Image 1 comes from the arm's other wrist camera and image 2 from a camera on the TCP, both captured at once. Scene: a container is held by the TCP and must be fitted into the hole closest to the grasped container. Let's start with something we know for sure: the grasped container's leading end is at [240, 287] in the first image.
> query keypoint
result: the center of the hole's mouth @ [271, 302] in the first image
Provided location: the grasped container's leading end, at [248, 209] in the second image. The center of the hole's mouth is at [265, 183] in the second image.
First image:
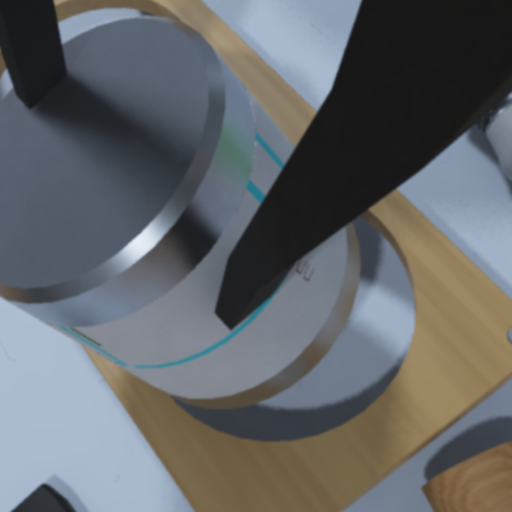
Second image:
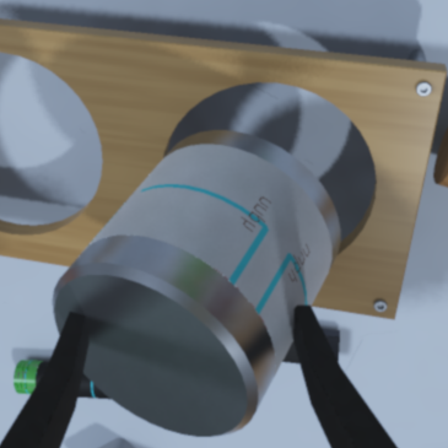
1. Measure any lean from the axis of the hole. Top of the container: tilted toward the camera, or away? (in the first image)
Away
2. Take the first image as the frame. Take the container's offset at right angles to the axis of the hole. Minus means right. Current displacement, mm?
6 mm
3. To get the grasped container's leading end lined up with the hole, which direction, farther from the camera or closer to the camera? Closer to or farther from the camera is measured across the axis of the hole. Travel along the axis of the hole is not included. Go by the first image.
Closer
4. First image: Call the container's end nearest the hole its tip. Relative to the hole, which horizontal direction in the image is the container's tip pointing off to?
Right
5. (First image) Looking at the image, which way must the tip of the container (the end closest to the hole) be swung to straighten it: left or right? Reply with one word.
left
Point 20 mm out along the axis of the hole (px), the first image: [261, 271]
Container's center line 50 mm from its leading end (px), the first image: [119, 183]
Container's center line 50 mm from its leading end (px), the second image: [172, 320]
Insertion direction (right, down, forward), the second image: [0.23, -0.43, 0.87]
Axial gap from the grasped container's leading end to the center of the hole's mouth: 10 mm
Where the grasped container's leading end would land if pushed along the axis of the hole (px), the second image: [251, 194]
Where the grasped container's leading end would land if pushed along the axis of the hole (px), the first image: [246, 301]
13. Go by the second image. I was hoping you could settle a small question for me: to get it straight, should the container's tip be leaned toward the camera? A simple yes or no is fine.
No
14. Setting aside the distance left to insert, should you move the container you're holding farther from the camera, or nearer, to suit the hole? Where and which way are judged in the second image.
Nearer
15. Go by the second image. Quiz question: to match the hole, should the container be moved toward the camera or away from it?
Toward it
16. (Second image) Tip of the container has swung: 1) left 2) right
2
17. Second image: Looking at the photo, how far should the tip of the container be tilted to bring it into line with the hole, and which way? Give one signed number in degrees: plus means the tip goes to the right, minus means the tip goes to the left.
-14°
